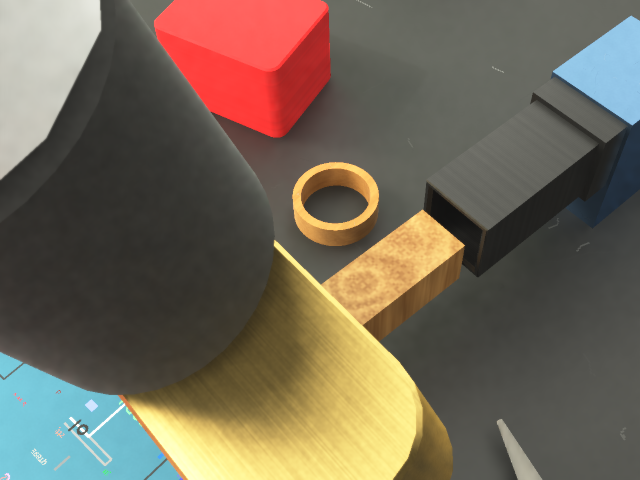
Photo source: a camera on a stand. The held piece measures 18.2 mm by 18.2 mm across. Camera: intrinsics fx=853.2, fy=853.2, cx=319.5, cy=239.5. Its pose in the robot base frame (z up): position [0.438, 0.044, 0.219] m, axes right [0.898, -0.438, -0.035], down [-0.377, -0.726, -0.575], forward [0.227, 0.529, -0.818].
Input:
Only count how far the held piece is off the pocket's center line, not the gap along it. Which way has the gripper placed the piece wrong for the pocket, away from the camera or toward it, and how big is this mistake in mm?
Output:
Away from the camera, 4 mm.
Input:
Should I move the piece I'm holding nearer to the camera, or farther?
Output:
I should move it nearer.
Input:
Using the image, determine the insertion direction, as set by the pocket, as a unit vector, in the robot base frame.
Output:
[0.97, 0.25, 0.00]
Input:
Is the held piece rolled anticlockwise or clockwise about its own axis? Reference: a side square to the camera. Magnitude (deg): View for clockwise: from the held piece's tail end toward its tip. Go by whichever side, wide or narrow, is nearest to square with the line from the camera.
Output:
24 degrees anticlockwise
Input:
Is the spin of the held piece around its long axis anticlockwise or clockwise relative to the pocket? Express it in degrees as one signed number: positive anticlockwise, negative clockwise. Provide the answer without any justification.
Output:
0
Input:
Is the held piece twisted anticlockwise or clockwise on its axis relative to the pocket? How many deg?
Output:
0 degrees
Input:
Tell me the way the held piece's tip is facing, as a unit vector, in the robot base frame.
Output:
[0.97, 0.25, 0.00]
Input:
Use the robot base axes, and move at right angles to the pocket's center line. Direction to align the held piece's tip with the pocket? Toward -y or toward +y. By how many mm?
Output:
0 mm
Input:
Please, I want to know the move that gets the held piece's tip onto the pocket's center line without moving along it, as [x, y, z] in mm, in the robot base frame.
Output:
[0.1, -0.4, 4.6]
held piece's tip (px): (441, 244)
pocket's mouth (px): (451, 229)
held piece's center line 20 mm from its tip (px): (394, 279)
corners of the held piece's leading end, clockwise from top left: (422, 209), (465, 245), (459, 278), (419, 243)
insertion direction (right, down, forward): [0.76, -0.54, 0.35]
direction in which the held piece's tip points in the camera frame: [0.76, -0.54, 0.35]
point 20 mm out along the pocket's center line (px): (405, 265)
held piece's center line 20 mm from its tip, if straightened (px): (394, 279)
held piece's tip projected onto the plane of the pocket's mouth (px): (449, 237)
